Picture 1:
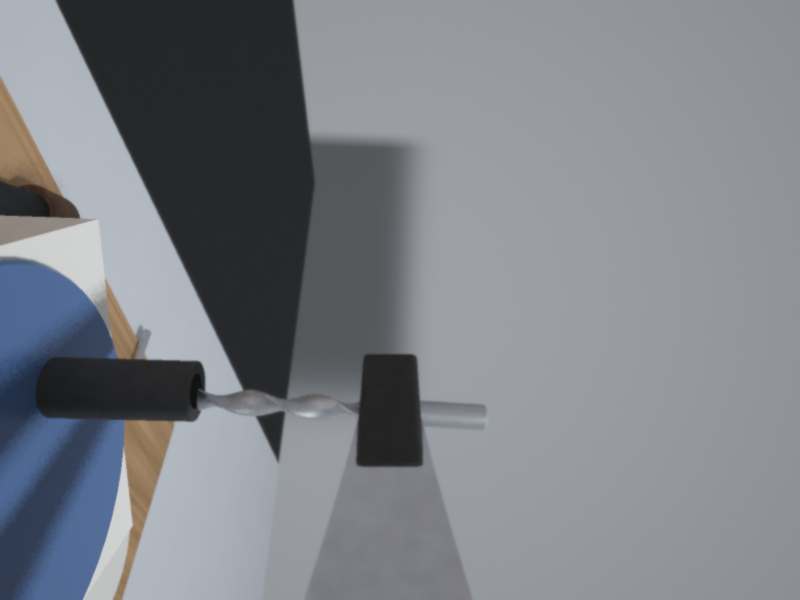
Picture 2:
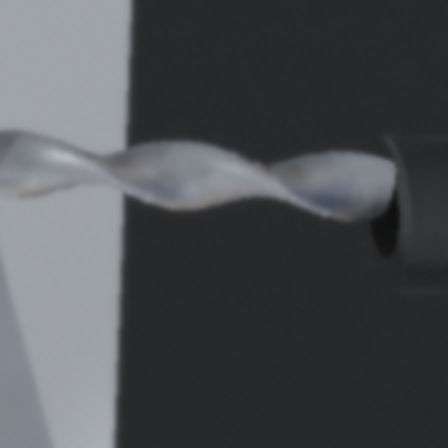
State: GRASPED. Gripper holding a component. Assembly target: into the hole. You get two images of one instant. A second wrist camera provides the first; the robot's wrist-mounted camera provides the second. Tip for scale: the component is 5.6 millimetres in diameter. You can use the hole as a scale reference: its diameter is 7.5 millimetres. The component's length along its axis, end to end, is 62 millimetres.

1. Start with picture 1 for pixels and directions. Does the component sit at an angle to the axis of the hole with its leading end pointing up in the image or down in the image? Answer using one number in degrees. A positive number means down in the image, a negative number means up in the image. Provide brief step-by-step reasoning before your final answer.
Leading end at (199,399)
50 mm back along its center line: (432,414)
If it were straight, that would be at (434,405)
The difference has a component of 8.4 px down in the image
At about 4.72 px/mm, that's 8.4 / 4.72 = 1.8 mm
Its tail end leans asin(1.8 / 50) = 2° that way, so its leading end points up in the image
So: -2
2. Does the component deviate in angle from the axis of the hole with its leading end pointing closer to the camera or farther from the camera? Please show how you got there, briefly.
Leading end at (199,399)
50 mm back along its center line: (432,414)
If it were straight, that would be at (434,405)
The difference has a component of 0.7 px farther from the camera
At about 0.46 px/mm, that's 0.7 / 0.46 = 1.5 mm
Its tail end leans asin(1.5 / 50) = 2° that way, so its leading end points closer to the camera
So: Closer
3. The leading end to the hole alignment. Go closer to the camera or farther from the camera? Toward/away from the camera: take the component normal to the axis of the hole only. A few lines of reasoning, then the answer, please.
Picture 1: leading end at (199,399), hole at (195,391)
Picture 2: leading end at (386,188), hole at (383,211)
Let g be the gap along the axis, d the offset away from picture 1's camera, and s the offset downward in picture 1
s ≈ 1.8 mm
In picture 1 it looks 0.8 mm out along the axis: 0.95 g + 0.31 d = 0.8
In picture 2 it looks -1.9 mm across the axis (down is positive): -0.99 d - 0.13 s = -1.9
Solving: g = 0.3 mm, d = 1.7 mm
So: Closer
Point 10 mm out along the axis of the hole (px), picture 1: (244,392)
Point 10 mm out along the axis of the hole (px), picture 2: (264,208)
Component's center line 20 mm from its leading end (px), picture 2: (146,172)
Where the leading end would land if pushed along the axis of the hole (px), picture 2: (389,188)
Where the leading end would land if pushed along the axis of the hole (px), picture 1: (197,399)
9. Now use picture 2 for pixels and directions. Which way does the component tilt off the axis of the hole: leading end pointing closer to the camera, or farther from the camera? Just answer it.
Farther
